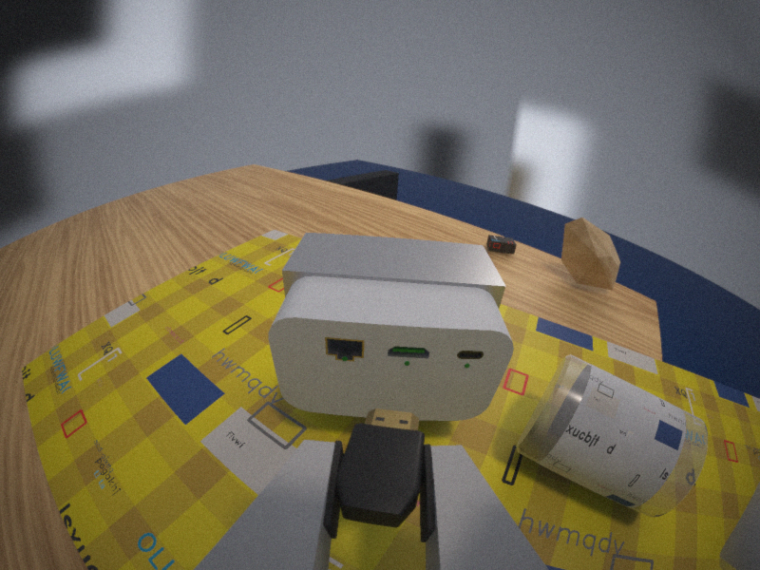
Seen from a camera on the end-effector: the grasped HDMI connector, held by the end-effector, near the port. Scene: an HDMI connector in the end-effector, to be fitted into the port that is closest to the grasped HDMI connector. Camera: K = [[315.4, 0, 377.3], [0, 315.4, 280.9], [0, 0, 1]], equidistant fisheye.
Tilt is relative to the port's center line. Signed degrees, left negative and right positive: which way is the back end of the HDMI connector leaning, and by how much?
-7°

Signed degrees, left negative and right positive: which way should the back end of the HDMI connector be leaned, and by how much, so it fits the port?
+7°

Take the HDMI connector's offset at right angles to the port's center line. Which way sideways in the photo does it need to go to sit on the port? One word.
right

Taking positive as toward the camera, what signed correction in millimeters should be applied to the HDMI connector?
-3.4 mm

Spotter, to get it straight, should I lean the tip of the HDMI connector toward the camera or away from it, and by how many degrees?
Toward the camera, 13°

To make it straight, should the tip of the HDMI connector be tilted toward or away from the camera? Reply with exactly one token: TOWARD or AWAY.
TOWARD
